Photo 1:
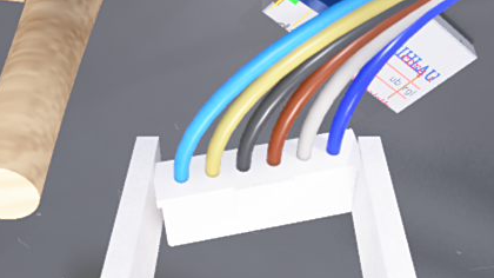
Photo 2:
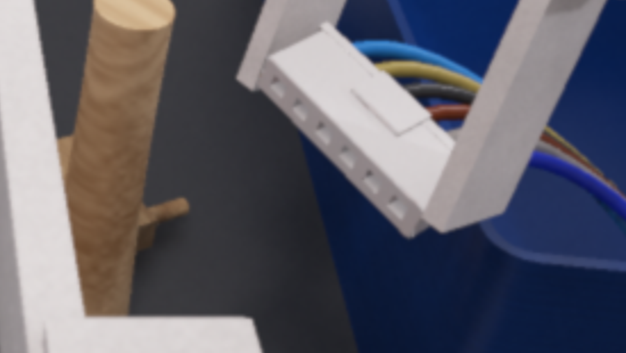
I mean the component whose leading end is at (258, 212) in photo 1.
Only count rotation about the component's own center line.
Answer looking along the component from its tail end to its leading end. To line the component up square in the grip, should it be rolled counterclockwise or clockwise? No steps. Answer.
Clockwise
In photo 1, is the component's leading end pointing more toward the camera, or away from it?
Away
